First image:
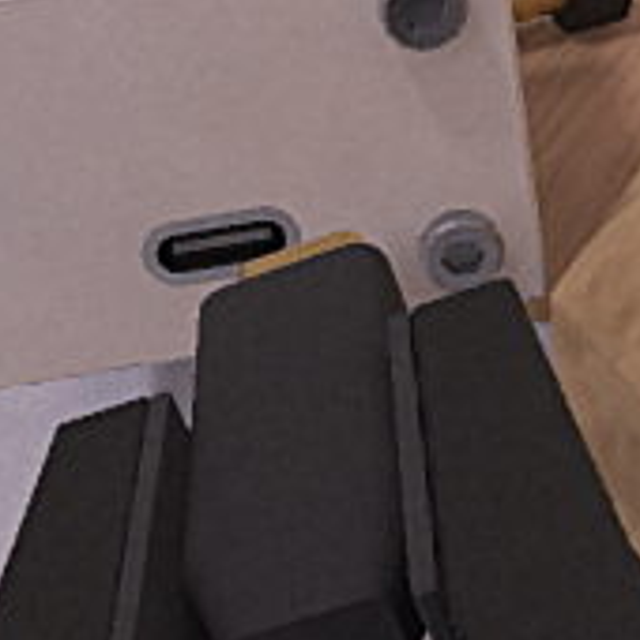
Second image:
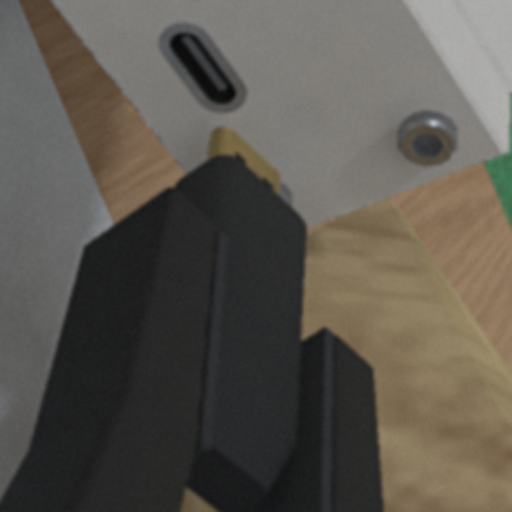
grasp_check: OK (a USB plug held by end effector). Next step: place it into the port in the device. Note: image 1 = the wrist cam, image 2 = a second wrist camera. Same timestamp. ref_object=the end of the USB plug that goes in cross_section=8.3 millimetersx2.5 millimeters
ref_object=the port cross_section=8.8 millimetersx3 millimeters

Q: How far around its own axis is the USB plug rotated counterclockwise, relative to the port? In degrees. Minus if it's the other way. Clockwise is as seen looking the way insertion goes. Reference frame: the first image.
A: +10

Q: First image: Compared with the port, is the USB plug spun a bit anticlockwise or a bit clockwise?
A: anticlockwise

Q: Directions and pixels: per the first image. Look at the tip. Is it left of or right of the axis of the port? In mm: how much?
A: Right, 5.2 mm

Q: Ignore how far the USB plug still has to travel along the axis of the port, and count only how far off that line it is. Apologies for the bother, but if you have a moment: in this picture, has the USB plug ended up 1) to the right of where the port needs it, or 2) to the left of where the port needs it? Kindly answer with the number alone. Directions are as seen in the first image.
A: 1

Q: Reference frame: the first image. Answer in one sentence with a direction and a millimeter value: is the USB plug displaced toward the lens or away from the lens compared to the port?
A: It is displaced 3.0 mm toward the lens.

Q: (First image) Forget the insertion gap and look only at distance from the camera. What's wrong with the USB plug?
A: Too close to the camera.

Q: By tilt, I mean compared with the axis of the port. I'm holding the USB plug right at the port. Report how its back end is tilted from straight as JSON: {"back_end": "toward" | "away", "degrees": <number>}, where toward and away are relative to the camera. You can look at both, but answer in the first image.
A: {"back_end": "toward", "degrees": 4}

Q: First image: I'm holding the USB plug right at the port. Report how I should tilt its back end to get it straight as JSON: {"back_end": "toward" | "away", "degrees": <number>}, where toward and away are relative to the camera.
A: {"back_end": "away", "degrees": 4}

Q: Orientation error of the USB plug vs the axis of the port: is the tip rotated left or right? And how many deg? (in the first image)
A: Right, 1°
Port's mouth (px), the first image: [221, 246]
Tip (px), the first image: [301, 260]
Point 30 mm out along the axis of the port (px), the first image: [217, 522]
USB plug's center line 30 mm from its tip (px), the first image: [314, 533]
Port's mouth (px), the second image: [203, 68]
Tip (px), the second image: [245, 156]
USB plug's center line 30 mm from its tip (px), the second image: [224, 391]
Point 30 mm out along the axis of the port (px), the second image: [156, 295]
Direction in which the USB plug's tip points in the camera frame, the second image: [0.03, -0.67, 0.74]
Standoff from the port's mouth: 7.5 mm
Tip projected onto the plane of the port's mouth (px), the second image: [254, 104]
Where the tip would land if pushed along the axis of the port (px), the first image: [298, 205]
